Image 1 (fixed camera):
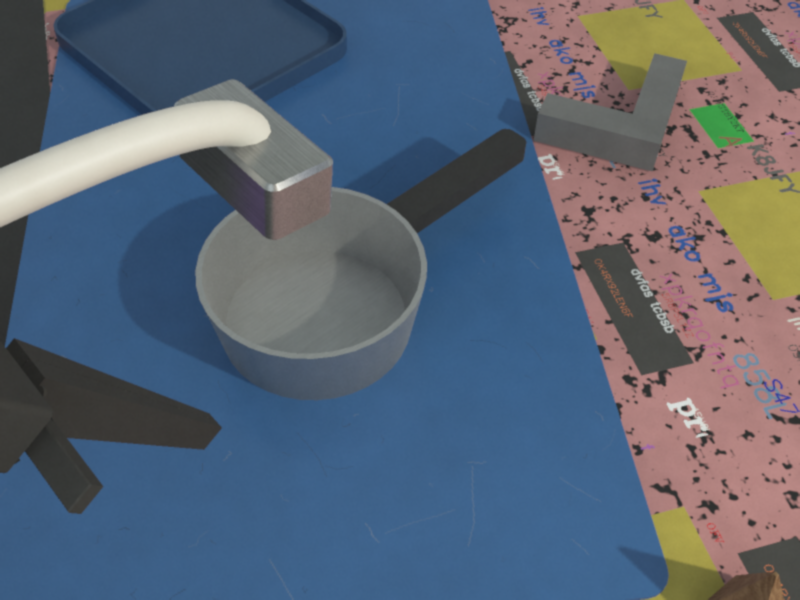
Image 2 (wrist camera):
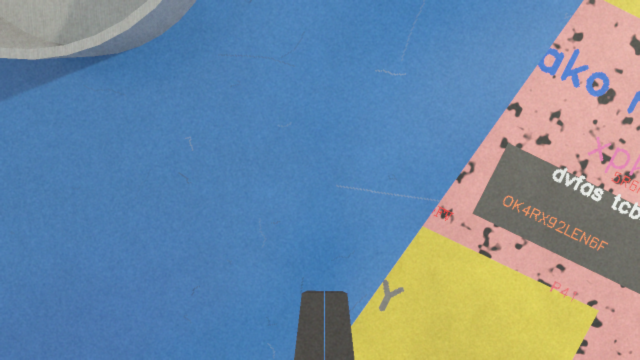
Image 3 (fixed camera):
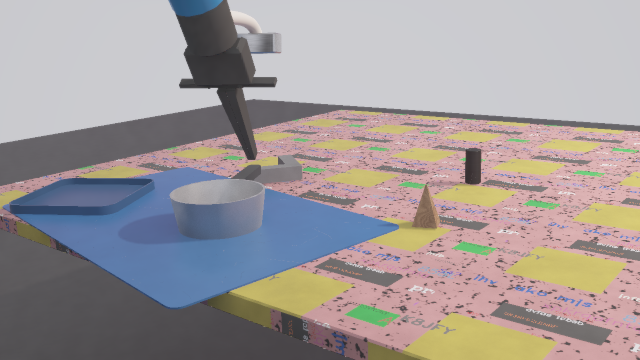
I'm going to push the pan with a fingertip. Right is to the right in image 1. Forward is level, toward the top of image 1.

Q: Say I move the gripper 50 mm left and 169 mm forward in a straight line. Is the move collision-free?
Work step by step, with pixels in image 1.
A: Path of the gripper's tip: (209, 432) to (154, 154)
Height above the table: 131 mm to 131 mm
Nothing is in the way.
Answer: Yes
